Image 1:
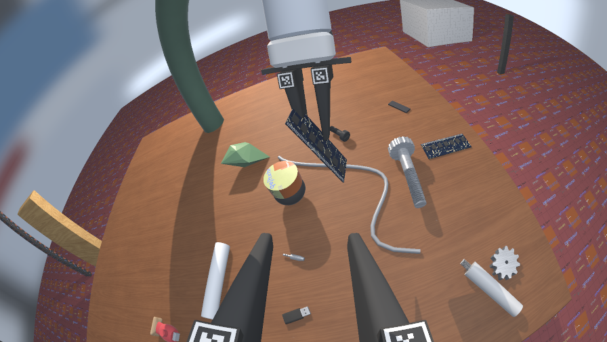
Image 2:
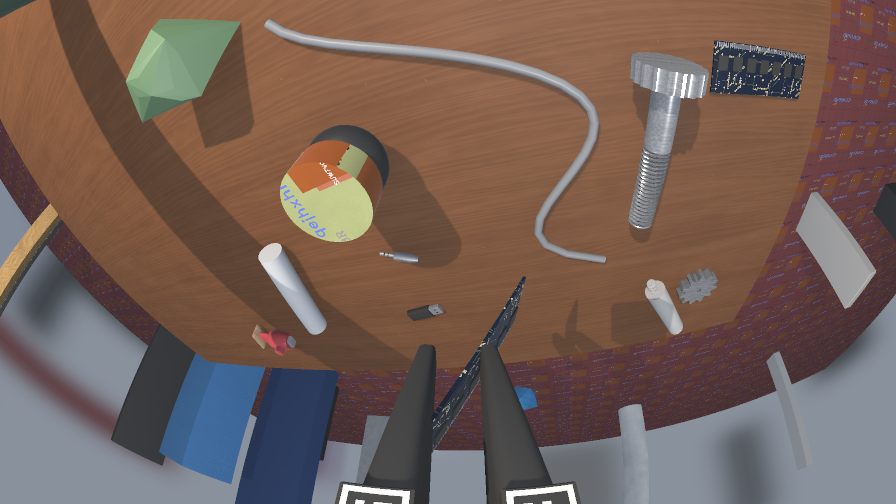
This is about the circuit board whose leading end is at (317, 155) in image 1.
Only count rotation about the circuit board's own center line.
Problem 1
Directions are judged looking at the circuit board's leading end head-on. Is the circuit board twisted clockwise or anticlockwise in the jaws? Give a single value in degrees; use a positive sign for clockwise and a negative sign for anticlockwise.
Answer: -30
